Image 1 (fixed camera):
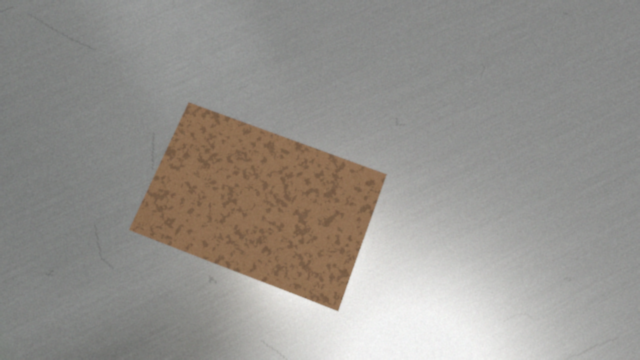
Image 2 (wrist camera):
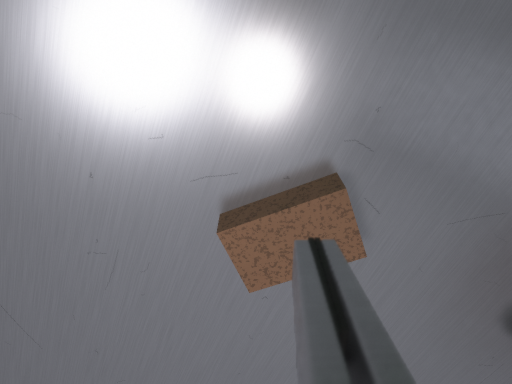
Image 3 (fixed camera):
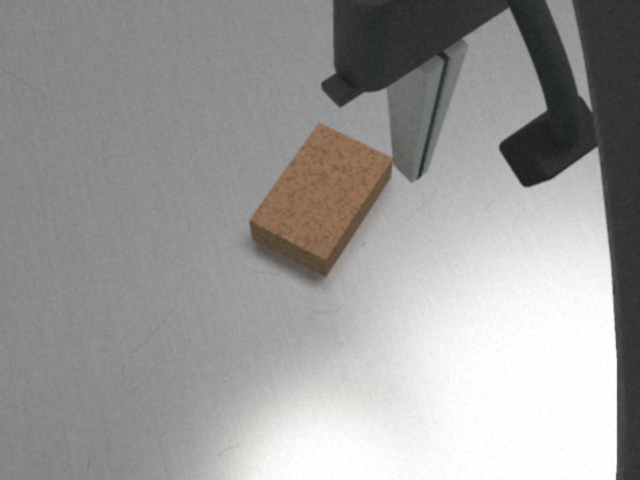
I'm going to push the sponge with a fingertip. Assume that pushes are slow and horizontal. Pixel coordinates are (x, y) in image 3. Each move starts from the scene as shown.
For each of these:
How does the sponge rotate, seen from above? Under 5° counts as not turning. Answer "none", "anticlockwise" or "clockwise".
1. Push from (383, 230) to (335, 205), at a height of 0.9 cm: none
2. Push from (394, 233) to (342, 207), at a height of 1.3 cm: none
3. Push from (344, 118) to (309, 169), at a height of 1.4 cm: anticlockwise
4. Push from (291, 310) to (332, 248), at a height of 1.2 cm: anticlockwise
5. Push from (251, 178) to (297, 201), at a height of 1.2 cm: anticlockwise
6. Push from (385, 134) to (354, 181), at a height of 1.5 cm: clockwise
